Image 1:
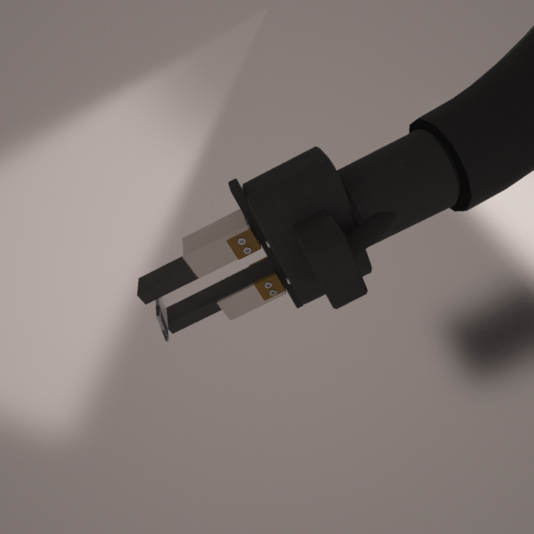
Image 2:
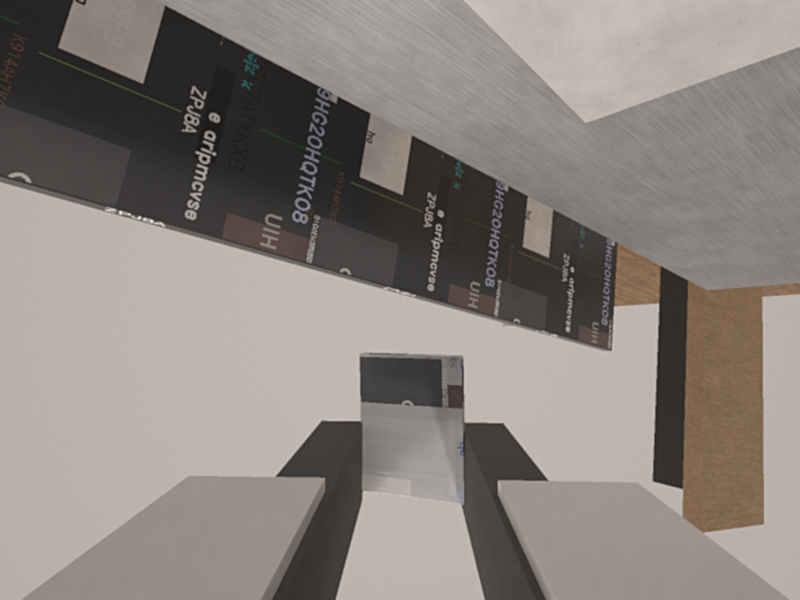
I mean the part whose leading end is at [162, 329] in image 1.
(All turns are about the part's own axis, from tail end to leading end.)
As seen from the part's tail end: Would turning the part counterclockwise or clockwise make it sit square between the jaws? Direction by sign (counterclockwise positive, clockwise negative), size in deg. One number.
-18
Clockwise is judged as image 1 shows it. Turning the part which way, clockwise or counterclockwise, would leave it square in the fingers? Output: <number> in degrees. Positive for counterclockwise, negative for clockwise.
18
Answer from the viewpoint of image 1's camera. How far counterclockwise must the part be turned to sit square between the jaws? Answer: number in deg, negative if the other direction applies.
18
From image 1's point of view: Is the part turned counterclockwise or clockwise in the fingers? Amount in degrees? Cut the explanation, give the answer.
clockwise, 18°
